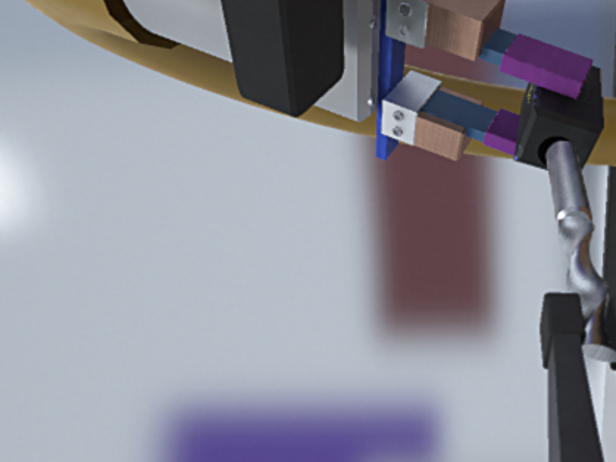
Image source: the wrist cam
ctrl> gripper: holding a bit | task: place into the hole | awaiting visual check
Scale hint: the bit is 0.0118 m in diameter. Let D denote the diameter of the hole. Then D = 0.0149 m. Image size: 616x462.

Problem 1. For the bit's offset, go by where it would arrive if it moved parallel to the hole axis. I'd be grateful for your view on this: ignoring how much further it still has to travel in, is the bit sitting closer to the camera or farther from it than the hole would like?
closer
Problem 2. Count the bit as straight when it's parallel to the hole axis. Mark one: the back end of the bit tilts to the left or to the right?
right
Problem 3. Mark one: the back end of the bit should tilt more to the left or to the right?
left
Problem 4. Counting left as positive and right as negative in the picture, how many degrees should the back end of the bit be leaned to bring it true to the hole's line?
7°
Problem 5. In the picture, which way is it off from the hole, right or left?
right
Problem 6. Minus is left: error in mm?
2.3 mm
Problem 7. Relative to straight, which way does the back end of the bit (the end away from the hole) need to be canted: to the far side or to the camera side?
Far side
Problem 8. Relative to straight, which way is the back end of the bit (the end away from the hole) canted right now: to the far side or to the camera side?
Camera side
